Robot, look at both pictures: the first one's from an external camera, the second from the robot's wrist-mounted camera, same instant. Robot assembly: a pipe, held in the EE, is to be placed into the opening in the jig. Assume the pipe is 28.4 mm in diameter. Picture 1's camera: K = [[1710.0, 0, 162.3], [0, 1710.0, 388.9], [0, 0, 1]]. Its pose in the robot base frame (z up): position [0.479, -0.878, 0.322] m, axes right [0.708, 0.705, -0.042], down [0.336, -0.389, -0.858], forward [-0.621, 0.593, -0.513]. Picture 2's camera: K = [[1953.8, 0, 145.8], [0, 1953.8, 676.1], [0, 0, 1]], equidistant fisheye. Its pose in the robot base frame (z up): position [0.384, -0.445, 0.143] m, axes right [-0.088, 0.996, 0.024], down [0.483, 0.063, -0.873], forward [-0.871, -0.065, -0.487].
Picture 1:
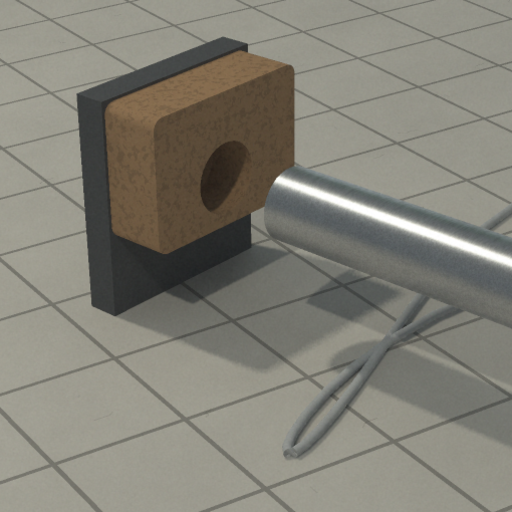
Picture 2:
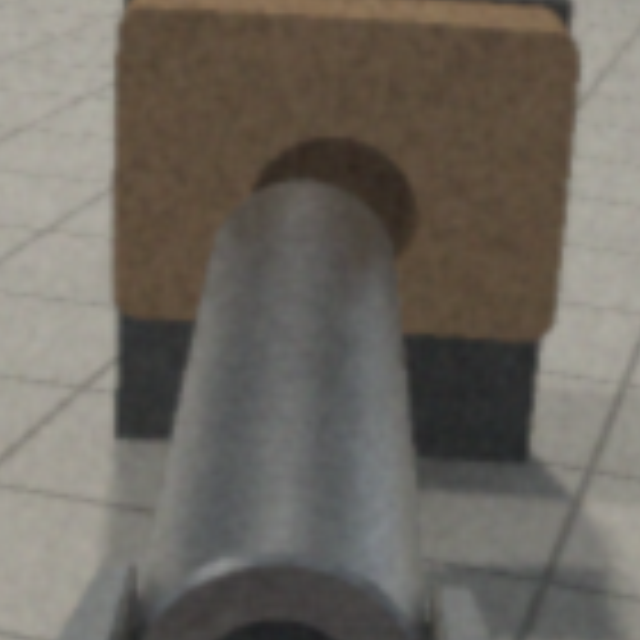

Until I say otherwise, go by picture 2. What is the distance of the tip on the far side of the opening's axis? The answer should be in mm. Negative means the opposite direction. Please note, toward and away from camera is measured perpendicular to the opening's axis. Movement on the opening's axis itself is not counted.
-1.8

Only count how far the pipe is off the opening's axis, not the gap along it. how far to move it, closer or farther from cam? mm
farther, 1.8 mm

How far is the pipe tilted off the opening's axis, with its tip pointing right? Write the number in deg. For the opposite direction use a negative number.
0
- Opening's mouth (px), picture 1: (226, 177)
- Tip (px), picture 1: (289, 203)
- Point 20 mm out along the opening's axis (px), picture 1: (265, 191)
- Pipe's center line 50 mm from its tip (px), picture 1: (396, 241)
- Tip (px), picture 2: (302, 270)
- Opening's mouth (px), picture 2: (332, 218)
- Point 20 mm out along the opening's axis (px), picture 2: (332, 251)
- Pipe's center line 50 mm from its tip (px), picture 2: (296, 383)
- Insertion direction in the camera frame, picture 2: [0.09, -0.48, 0.87]
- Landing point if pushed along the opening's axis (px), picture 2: (305, 208)
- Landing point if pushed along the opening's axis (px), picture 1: (218, 177)

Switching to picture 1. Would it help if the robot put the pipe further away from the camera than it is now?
Yes
